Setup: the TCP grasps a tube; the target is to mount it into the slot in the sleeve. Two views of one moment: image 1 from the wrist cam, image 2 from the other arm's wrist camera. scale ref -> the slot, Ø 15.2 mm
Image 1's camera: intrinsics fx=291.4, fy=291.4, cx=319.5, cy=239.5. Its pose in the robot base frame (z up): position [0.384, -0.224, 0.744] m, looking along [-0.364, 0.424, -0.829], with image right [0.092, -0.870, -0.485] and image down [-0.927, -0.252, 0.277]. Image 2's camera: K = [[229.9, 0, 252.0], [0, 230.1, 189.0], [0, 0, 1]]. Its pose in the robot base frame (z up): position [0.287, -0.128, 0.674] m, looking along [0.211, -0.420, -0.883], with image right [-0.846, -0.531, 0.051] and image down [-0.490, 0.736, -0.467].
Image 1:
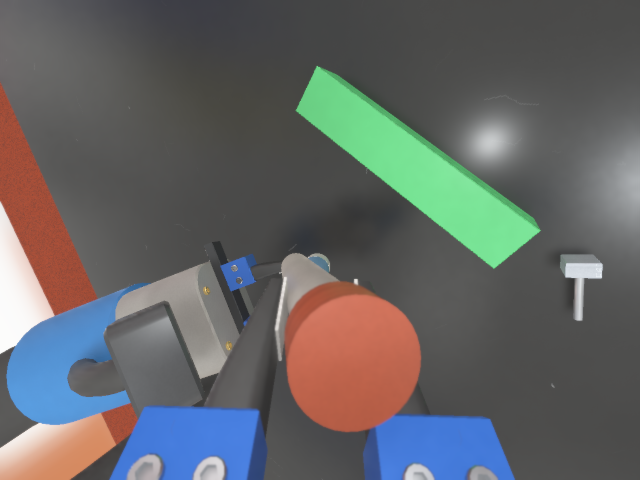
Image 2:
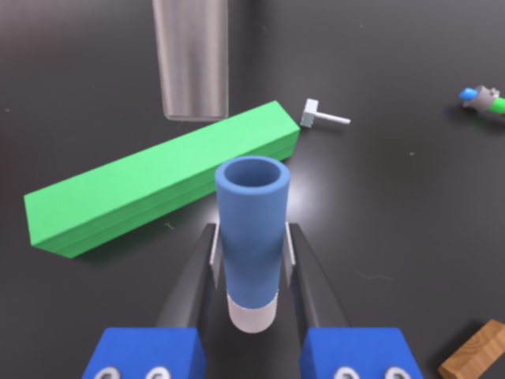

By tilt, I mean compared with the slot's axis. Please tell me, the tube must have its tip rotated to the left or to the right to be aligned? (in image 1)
To the right.

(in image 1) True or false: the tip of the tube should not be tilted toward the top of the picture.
False

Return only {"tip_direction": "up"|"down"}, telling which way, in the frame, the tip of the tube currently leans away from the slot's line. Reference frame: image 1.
{"tip_direction": "down"}

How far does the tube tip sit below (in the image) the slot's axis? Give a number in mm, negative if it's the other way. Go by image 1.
-12.5

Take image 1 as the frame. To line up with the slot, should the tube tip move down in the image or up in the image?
Down
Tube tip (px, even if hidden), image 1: (295, 267)
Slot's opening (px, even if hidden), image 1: (306, 286)
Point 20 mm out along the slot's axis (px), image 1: (301, 295)
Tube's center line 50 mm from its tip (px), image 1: (306, 284)
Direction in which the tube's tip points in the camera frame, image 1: [-0.15, -0.02, 0.99]
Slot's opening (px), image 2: (252, 171)
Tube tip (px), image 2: (197, 118)
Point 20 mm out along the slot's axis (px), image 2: (252, 91)
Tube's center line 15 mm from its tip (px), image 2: (193, 45)
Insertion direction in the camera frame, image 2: [0.00, 0.83, 0.56]
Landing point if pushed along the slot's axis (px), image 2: (204, 169)
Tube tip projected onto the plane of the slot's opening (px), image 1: (299, 263)
